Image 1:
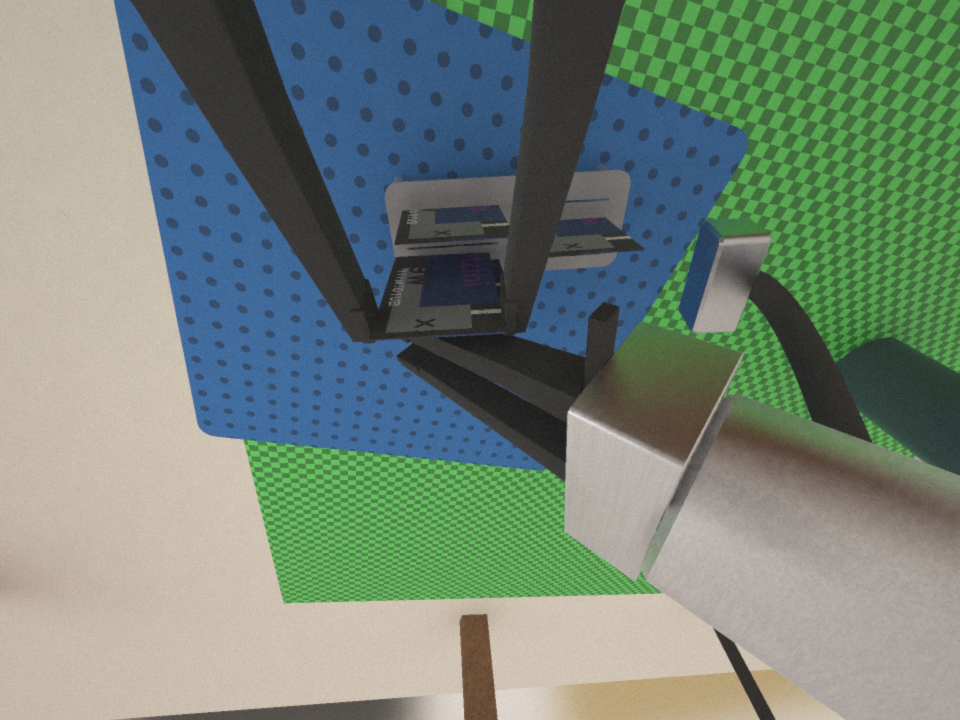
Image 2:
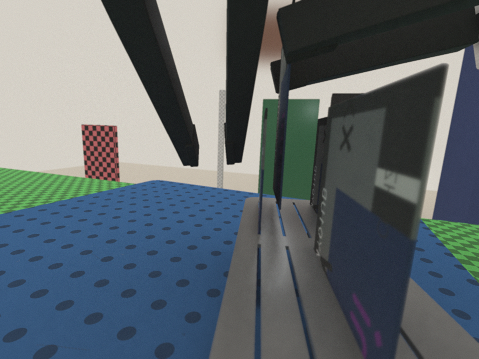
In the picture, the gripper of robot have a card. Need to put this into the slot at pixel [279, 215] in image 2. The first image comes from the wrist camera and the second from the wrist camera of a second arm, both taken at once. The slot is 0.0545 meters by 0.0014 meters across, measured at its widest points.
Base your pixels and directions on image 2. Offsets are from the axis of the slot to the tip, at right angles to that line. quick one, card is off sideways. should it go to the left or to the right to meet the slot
to the right
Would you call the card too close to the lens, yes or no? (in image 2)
No
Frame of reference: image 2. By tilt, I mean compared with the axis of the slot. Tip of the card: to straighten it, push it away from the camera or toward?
Away
